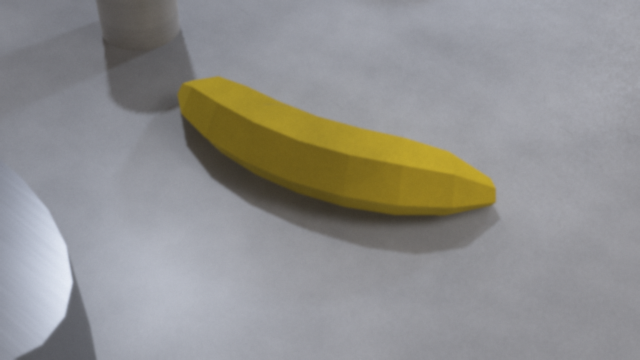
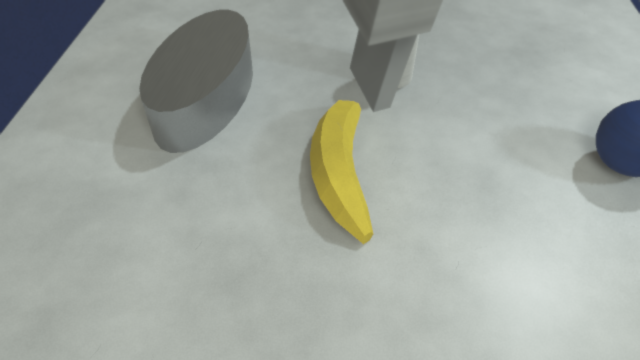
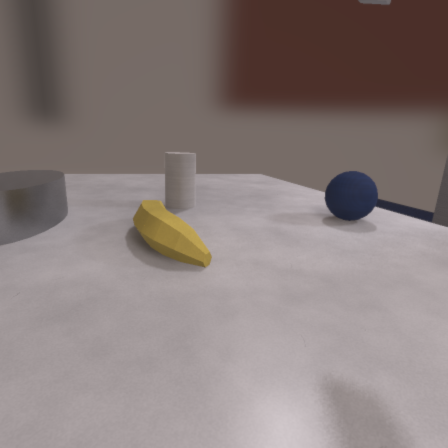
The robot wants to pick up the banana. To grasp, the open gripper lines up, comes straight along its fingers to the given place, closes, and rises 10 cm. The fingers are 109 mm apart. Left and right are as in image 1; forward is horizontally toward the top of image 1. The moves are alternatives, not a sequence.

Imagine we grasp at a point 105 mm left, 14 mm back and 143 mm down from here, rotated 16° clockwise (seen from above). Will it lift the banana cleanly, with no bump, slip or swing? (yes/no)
yes

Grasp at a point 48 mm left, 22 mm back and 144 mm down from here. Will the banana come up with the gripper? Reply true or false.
false

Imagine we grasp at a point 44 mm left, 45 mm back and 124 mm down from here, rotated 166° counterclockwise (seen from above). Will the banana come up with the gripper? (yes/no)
no

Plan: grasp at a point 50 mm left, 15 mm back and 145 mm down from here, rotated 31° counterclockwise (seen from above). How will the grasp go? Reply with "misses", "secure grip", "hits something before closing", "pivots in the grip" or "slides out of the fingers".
slides out of the fingers

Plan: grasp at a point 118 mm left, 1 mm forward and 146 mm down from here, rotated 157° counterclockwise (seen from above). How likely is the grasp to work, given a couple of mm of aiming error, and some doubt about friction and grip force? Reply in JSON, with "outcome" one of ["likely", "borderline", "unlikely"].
{"outcome": "likely"}
